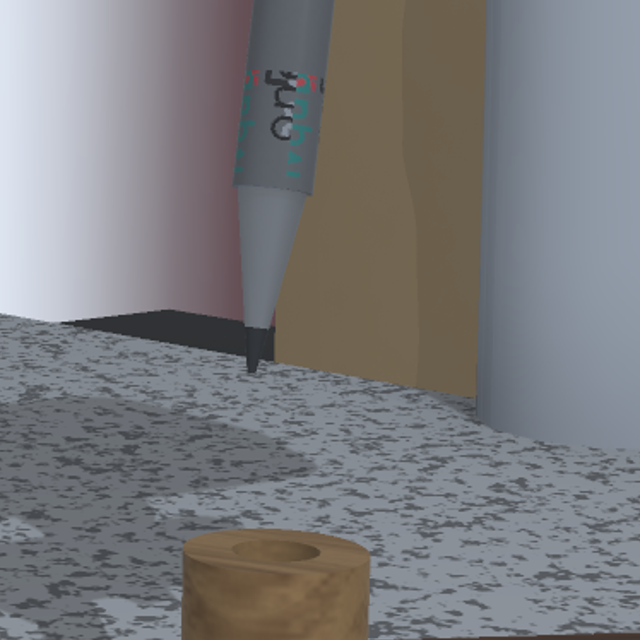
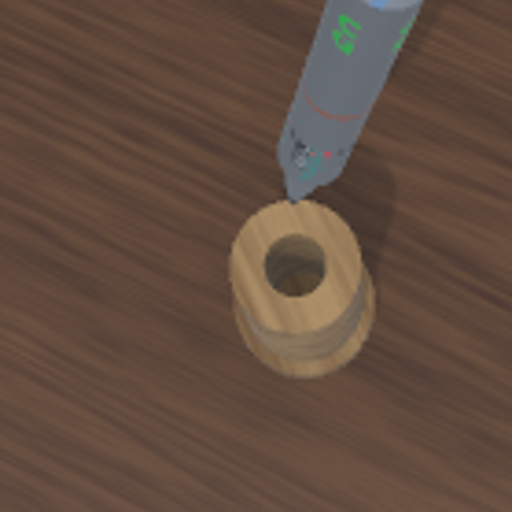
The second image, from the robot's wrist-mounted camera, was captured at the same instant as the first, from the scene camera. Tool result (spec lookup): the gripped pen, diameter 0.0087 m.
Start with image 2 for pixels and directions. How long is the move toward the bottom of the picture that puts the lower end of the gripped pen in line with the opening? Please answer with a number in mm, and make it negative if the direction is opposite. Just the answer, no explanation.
5.0
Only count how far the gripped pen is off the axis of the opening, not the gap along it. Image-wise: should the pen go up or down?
Down
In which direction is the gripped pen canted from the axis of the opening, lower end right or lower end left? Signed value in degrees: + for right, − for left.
-10
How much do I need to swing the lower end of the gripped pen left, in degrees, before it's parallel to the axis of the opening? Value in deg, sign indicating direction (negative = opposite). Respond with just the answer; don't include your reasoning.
-10
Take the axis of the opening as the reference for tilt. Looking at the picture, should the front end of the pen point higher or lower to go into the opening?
higher
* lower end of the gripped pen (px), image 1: (251, 373)
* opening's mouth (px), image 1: (275, 550)
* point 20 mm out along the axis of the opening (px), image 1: (280, 364)
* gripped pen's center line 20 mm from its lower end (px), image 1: (272, 189)
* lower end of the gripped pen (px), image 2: (291, 202)
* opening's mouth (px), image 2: (295, 265)
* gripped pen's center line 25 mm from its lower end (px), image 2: (317, 139)
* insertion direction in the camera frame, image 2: [0.06, 0.40, 0.91]
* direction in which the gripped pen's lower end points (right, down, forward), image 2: [-0.12, 0.46, 0.88]
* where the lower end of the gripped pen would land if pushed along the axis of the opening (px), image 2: (298, 232)
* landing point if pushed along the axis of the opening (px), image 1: (247, 540)
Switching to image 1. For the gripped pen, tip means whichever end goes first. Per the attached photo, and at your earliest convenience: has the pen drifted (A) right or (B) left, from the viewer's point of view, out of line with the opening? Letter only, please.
B
